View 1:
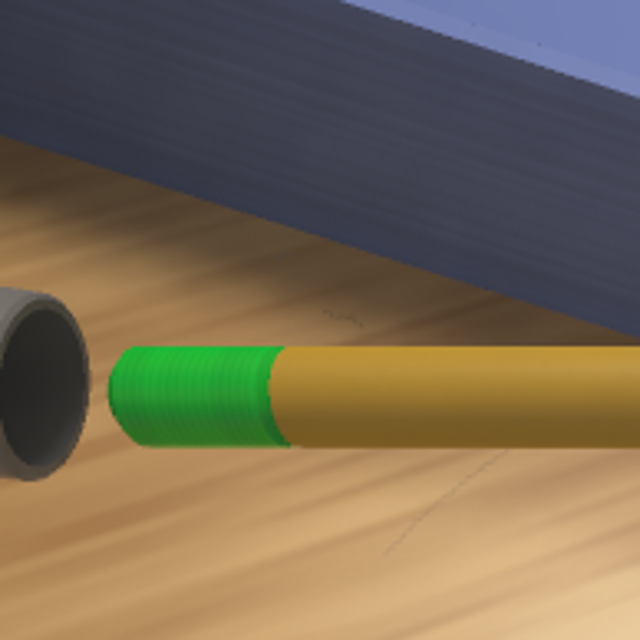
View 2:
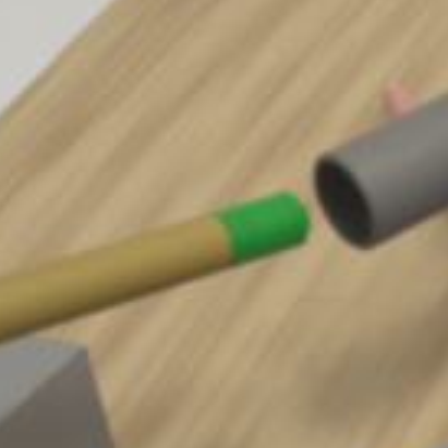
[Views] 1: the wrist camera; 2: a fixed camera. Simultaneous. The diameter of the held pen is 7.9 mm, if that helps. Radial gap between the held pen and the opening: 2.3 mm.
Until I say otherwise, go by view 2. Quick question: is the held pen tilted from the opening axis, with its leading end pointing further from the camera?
Yes

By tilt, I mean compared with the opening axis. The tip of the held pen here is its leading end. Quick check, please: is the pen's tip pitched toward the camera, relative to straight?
No

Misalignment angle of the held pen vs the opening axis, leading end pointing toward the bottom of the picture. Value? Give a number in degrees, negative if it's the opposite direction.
8

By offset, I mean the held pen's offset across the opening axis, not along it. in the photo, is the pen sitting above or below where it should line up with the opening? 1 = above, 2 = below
1

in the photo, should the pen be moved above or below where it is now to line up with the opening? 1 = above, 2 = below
2

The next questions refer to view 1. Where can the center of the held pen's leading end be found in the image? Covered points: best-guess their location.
(131, 397)

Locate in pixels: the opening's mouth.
(43, 388)

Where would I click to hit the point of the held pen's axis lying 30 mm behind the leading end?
(511, 397)

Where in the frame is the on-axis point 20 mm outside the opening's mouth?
(311, 426)

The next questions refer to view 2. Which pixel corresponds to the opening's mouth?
(343, 203)

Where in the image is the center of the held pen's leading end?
(297, 216)

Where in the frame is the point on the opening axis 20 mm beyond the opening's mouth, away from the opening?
(218, 267)

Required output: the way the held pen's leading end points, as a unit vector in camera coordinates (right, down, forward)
[0.67, -0.22, 0.71]

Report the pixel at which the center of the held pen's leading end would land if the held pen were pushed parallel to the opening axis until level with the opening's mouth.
(340, 195)

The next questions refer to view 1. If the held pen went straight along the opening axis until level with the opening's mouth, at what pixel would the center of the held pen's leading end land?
(35, 383)
